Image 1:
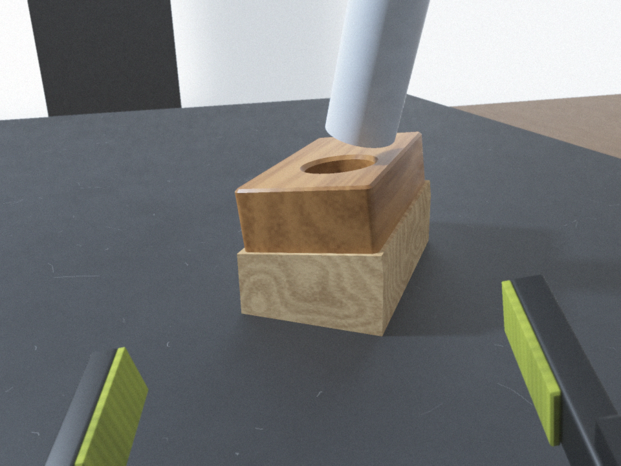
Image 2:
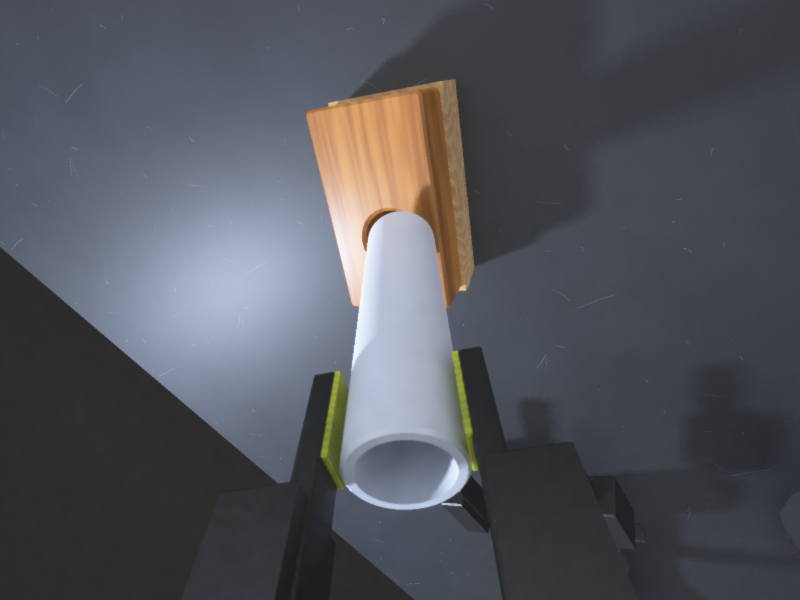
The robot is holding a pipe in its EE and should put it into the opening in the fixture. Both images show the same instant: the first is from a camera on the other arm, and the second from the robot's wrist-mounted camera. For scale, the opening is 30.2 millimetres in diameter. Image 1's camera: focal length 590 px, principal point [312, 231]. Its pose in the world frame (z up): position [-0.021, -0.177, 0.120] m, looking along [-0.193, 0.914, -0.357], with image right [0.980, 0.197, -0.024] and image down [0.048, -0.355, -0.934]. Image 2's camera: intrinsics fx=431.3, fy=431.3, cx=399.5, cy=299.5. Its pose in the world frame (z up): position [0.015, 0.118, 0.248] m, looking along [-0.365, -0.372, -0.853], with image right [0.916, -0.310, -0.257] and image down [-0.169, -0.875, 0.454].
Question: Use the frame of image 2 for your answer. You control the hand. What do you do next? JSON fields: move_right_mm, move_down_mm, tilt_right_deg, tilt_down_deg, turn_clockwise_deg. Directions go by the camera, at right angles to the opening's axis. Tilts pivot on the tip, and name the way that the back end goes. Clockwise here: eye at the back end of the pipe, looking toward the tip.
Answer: {"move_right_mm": -9.0, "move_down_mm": 5.4, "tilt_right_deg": -21, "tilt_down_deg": -4, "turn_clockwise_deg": 0}
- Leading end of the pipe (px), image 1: [360, 131]
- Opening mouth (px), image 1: [338, 163]
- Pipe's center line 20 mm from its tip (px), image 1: [370, 86]
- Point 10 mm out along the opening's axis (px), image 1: [336, 140]
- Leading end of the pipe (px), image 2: [401, 242]
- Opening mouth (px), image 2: [393, 241]
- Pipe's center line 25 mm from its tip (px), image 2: [401, 269]
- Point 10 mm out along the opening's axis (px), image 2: [385, 249]
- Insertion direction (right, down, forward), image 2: [0.36, -0.45, 0.82]
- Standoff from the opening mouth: 12 mm
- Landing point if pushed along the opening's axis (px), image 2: [410, 233]
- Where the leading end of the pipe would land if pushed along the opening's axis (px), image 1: [363, 160]
